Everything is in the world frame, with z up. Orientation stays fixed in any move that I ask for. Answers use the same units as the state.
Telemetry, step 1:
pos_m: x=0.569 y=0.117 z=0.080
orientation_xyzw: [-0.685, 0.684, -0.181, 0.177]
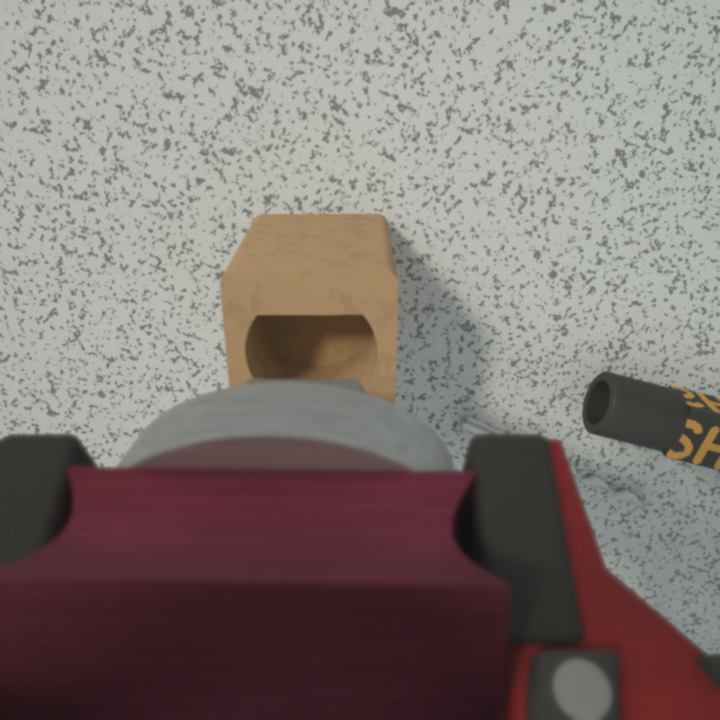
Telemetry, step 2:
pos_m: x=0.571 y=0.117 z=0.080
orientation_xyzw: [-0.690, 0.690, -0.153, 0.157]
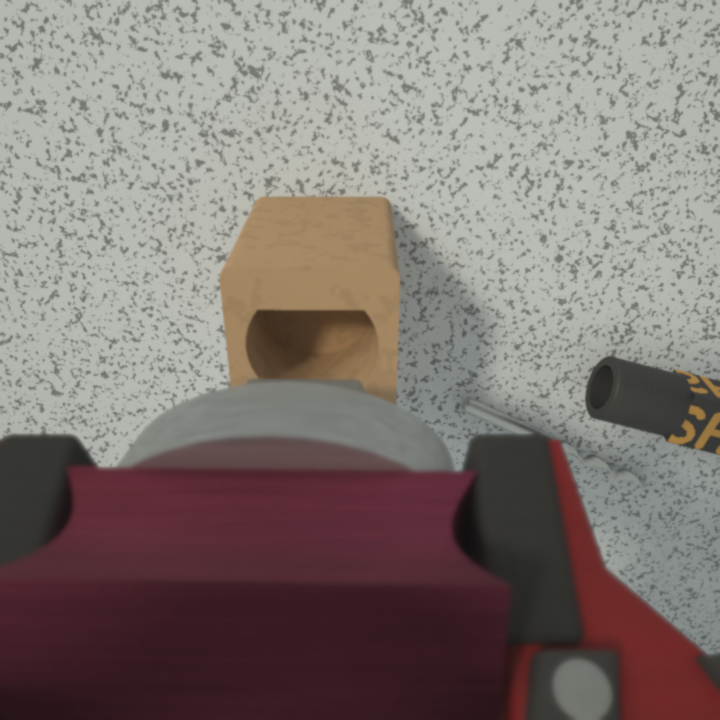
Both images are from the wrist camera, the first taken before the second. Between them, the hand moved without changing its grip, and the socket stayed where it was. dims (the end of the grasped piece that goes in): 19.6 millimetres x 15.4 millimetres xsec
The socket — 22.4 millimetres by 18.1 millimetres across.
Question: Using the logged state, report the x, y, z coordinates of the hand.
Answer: x=0.571 y=0.117 z=0.080
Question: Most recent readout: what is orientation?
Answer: [-0.690, 0.690, -0.153, 0.157]
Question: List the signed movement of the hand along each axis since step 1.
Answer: x=0.002 y=0.000 z=0.000
